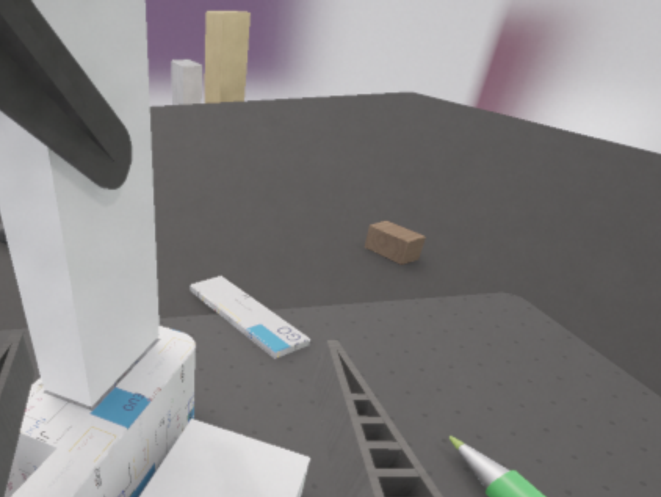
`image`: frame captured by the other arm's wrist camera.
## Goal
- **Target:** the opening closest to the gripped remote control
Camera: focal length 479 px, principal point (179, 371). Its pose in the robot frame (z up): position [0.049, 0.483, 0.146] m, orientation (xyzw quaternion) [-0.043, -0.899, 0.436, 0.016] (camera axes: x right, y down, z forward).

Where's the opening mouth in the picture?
(105, 363)
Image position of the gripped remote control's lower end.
(106, 362)
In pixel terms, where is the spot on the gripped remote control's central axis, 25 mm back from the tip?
(98, 302)
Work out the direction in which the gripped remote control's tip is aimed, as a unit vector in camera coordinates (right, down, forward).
[0.01, 0.78, 0.63]
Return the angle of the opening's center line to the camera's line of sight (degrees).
53.3
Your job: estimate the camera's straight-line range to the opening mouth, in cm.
17.9 cm
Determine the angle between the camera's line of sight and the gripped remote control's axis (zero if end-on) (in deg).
52.8
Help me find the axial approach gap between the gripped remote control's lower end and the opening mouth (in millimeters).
2.8
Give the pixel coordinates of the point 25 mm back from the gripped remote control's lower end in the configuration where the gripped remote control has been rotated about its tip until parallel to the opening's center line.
(98, 301)
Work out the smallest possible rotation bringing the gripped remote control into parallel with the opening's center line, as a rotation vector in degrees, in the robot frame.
[1, 0, 0]
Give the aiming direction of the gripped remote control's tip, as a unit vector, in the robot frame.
[0.00, -0.01, -1.00]
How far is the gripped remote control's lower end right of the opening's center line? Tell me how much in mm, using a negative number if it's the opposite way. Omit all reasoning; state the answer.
0.1
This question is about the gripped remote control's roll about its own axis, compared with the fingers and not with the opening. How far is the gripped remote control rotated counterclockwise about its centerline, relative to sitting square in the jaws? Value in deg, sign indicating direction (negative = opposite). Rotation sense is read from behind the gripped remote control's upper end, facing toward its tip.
1.2
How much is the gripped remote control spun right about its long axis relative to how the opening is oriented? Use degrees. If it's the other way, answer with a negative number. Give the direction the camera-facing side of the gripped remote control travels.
0.0
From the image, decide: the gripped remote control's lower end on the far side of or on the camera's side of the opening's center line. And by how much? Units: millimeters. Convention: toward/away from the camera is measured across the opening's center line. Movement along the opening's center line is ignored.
3.1 mm to the camera's side
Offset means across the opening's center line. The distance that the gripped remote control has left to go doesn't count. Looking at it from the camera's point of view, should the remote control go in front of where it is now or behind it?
behind
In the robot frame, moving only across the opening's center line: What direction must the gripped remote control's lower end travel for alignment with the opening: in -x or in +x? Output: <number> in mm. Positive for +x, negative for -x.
0.5
